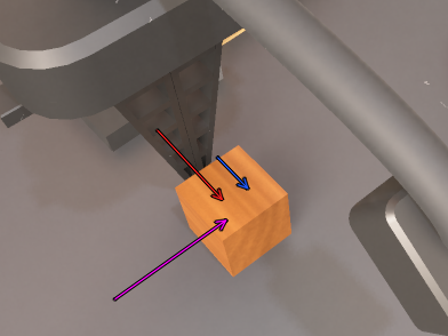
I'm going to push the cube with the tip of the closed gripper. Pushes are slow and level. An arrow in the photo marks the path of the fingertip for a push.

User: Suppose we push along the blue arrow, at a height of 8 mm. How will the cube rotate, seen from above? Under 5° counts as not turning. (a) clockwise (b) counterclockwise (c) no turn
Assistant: a
